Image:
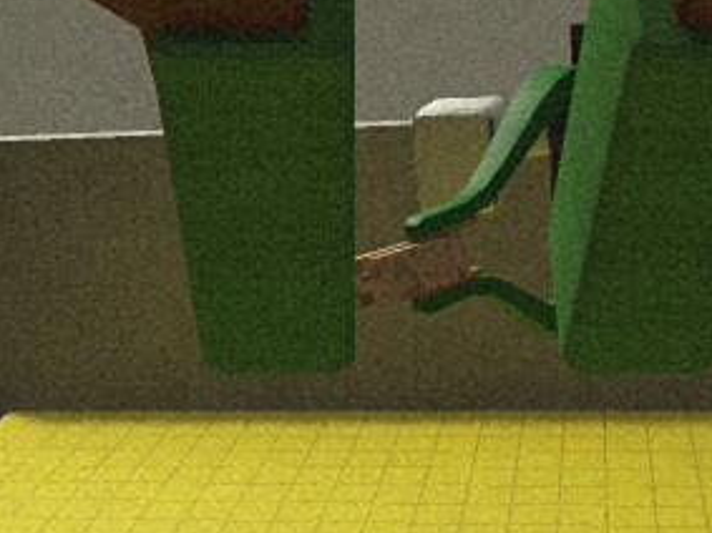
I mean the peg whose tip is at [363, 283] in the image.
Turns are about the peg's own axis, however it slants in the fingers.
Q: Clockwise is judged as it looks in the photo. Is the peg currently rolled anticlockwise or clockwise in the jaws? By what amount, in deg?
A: 11 degrees anticlockwise
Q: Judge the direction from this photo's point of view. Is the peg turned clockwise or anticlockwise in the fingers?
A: anticlockwise
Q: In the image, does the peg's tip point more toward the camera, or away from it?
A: toward
